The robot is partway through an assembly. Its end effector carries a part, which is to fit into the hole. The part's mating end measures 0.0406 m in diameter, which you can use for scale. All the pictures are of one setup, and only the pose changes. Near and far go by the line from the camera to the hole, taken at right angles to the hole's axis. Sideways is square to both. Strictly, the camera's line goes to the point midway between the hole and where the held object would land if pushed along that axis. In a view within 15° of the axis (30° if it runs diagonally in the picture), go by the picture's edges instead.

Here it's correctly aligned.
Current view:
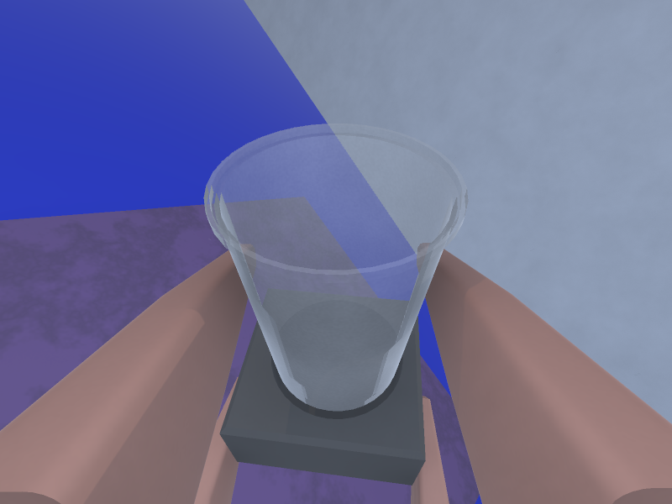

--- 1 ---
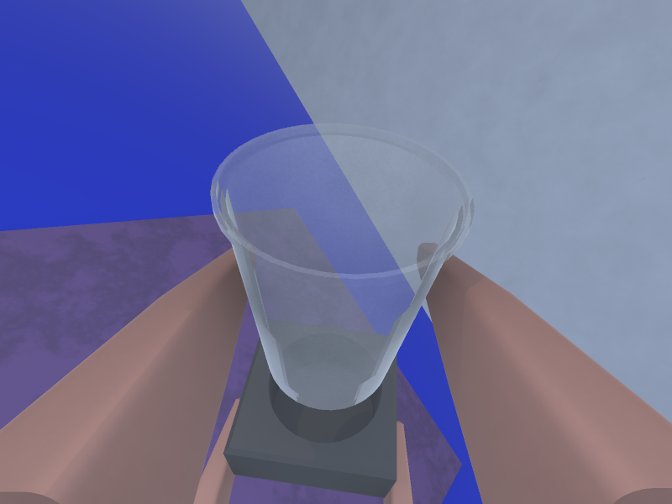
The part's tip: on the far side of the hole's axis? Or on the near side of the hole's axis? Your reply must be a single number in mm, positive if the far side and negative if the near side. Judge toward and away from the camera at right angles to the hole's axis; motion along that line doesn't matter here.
-1.0
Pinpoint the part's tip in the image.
[328, 348]
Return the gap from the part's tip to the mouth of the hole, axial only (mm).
26.6 mm

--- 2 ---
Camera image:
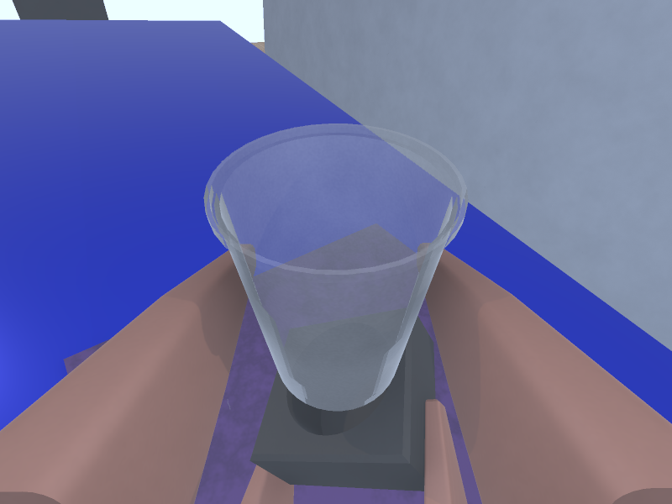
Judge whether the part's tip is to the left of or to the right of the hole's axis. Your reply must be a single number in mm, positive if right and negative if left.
5.3
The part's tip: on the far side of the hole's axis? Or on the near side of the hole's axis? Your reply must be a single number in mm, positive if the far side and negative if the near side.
-6.4
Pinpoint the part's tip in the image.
[336, 349]
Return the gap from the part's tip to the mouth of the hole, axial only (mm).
15.4 mm

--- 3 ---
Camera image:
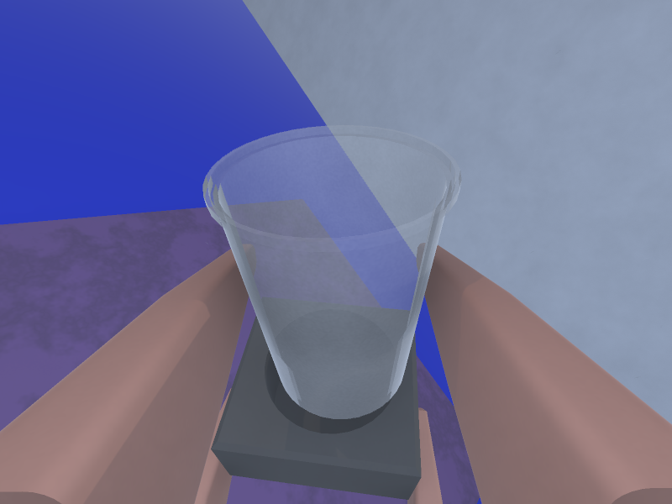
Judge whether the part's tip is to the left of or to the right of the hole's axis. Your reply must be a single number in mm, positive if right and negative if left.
3.2
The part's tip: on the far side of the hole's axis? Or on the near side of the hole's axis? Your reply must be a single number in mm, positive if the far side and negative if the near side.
0.1
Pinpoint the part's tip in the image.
[341, 357]
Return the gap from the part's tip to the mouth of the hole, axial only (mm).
3.3 mm

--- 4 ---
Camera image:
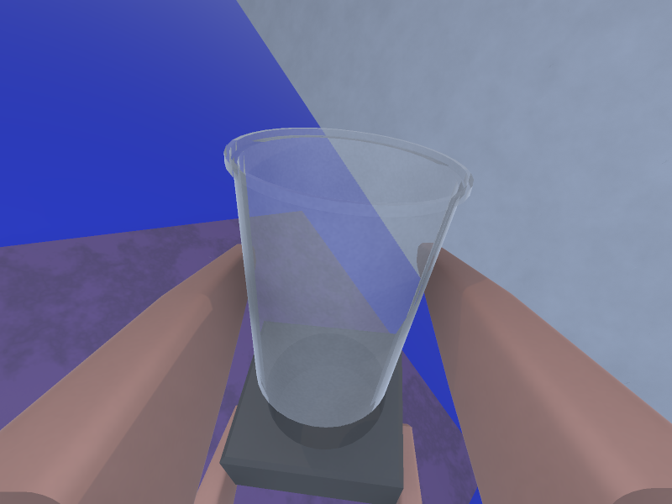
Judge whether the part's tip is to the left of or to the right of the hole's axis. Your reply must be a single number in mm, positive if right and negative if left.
-0.8
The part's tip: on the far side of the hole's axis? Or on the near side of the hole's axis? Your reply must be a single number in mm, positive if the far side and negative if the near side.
-5.7
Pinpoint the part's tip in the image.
[323, 366]
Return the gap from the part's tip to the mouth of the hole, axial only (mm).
24.0 mm

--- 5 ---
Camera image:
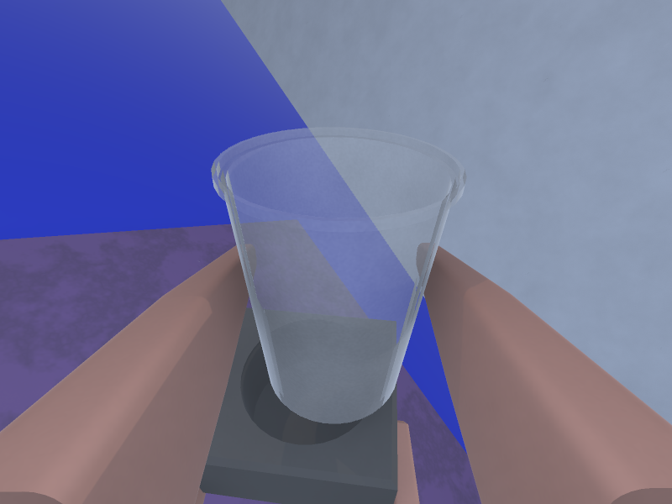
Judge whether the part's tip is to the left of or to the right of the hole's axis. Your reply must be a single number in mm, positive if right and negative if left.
7.8
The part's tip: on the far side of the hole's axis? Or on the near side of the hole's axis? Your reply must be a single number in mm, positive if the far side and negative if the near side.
0.4
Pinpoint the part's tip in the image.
[333, 362]
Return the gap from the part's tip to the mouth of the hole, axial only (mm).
4.2 mm
